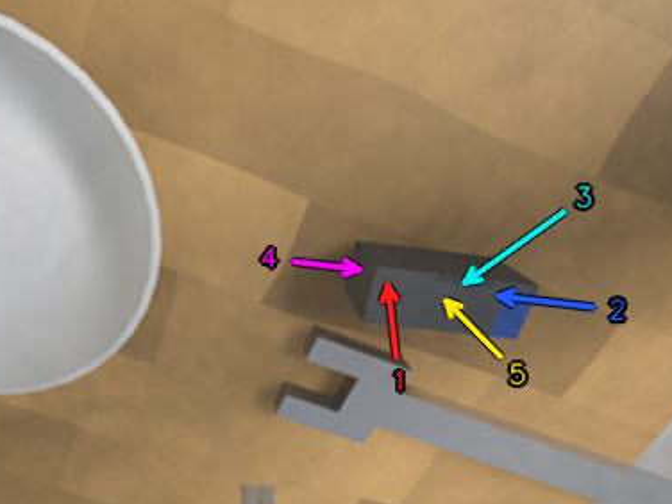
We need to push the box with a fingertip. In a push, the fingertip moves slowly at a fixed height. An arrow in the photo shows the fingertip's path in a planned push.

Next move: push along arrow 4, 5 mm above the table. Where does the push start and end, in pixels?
From (294, 261) to (358, 269)

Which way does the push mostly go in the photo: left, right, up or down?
right

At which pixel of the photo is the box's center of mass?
(433, 287)

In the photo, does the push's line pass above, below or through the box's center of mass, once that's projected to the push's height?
Through it

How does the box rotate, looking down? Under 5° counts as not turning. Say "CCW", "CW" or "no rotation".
no rotation
